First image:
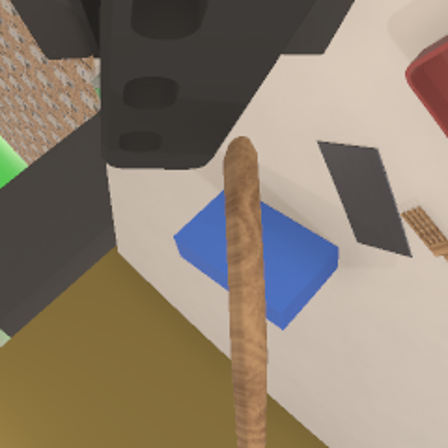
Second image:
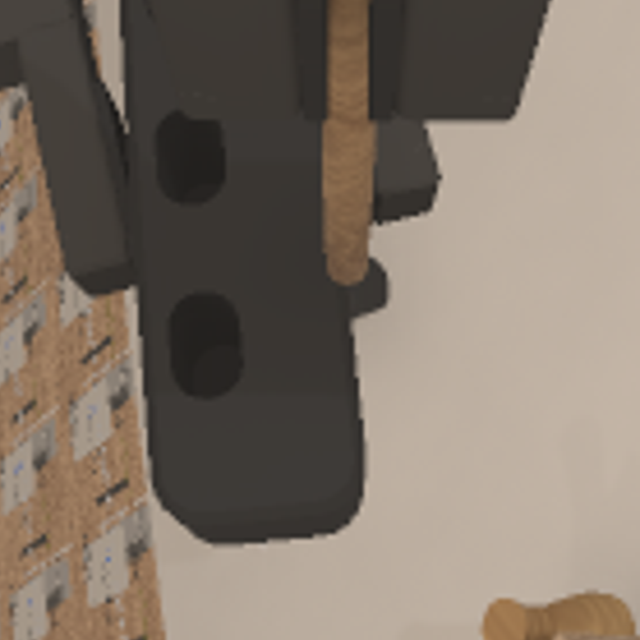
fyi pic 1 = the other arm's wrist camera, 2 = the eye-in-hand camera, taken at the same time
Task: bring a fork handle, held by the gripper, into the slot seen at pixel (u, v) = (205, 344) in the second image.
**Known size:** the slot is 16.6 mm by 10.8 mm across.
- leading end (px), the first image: [238, 141]
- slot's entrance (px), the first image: [140, 142]
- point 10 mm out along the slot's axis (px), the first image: [140, 181]
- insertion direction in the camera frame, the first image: [-0.03, -0.96, 0.27]
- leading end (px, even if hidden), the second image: [347, 253]
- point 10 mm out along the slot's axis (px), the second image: [198, 328]
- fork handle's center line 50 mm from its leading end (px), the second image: [348, 122]
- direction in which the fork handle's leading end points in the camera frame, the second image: [0.02, 0.19, 0.98]
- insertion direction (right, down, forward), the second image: [0.02, 0.19, 0.98]
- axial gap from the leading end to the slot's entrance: 2.9 mm
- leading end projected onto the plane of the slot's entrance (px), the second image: [347, 259]
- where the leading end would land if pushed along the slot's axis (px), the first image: [238, 129]

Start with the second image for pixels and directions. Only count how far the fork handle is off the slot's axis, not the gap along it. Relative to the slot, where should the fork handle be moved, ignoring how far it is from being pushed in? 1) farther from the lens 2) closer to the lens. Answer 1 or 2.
2

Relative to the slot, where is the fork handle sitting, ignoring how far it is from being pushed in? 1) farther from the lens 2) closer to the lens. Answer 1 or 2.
1

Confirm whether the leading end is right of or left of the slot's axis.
right

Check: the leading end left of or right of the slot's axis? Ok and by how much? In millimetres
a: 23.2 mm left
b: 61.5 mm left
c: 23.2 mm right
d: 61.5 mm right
c

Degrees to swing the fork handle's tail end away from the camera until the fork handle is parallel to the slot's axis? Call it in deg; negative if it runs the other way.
0

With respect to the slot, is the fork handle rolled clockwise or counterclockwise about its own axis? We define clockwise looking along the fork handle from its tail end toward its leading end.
clockwise
